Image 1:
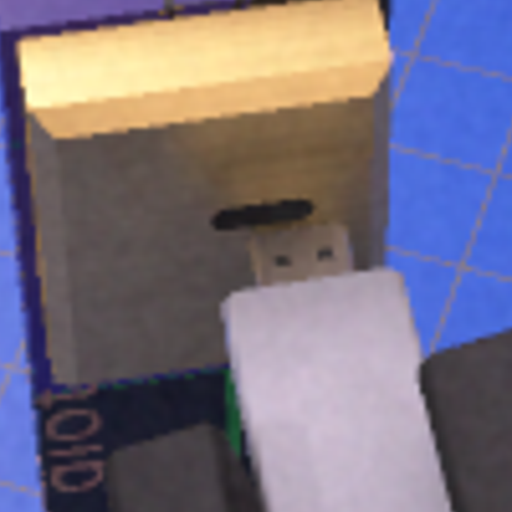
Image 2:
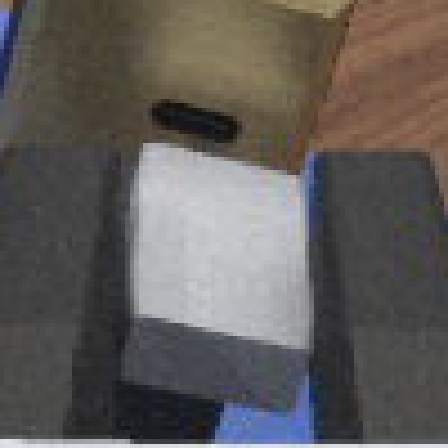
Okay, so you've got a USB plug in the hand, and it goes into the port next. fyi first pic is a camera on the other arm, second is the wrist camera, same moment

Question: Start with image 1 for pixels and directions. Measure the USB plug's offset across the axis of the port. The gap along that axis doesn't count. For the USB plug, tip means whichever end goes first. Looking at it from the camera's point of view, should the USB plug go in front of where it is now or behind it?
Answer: front
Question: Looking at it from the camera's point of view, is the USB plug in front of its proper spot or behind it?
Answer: behind
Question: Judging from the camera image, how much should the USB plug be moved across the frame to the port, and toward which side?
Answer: 2.4 mm toward the left
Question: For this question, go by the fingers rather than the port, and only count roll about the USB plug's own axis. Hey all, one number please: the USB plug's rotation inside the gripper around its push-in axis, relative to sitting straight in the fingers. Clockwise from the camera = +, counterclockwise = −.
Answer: 14°
